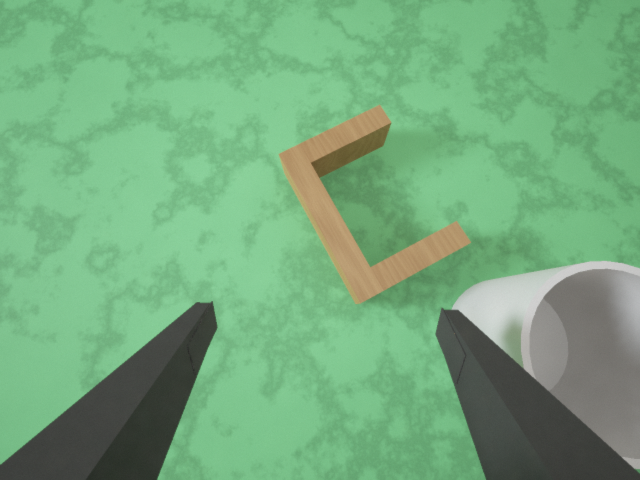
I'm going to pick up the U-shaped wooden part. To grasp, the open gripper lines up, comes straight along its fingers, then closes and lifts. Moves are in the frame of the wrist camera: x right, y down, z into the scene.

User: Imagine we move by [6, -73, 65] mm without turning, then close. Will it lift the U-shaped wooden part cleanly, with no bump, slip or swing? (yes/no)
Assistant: no

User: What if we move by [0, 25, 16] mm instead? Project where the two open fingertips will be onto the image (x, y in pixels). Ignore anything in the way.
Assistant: [226, 356] and [425, 363]

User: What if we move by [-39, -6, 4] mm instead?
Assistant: [133, 298] and [348, 304]

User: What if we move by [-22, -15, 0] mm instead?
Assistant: [165, 281] and [387, 287]

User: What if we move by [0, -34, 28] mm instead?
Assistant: [233, 238] and [417, 243]
